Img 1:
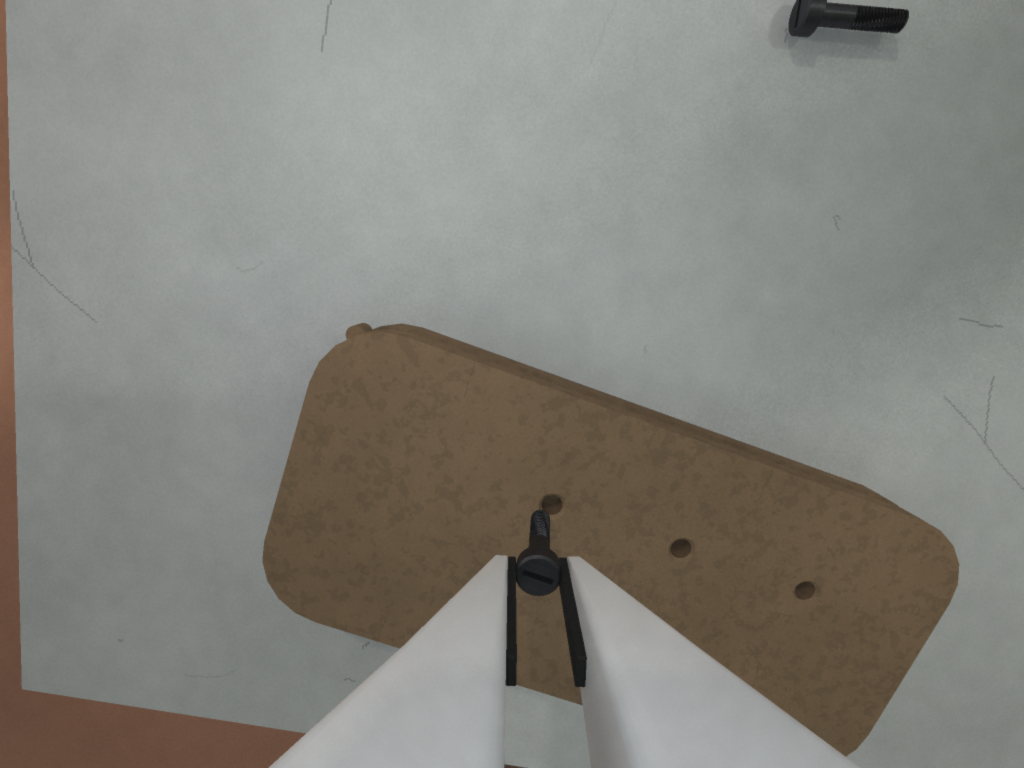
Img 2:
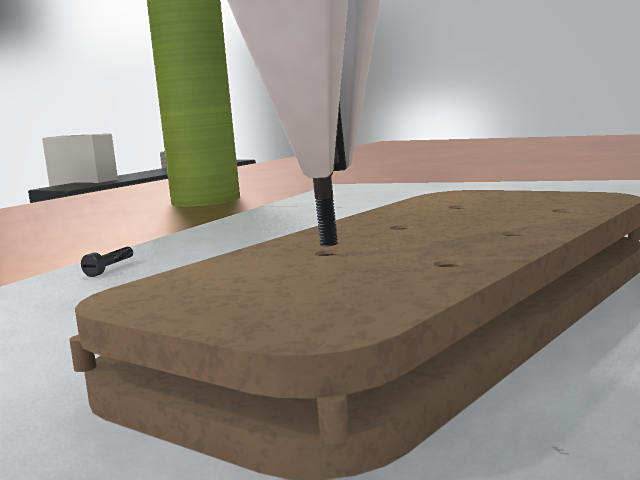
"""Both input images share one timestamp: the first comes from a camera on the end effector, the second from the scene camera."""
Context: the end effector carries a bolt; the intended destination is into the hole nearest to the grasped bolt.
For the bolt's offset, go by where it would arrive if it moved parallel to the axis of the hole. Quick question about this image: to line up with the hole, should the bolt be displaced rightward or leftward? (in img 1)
It should be displaced rightward.
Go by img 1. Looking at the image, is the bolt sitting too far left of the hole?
Yes
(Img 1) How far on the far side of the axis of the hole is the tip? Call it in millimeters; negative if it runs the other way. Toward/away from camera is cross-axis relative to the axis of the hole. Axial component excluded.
1.2
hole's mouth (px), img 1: (552, 506)
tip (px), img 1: (540, 518)
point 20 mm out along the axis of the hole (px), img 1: (559, 547)
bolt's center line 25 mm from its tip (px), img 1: (538, 575)
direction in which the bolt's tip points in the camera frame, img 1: [0.08, -0.21, 0.97]
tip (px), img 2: (329, 243)
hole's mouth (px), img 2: (327, 252)
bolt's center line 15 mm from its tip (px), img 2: (323, 188)
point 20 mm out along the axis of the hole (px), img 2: (321, 179)
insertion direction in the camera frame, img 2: [0.08, 0.98, 0.19]
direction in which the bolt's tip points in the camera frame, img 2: [0.10, 0.96, 0.26]
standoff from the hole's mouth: 3.2 mm
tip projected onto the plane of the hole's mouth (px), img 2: (330, 255)
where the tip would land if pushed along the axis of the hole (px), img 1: (539, 512)
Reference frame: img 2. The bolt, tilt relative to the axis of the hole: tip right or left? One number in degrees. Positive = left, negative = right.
-1
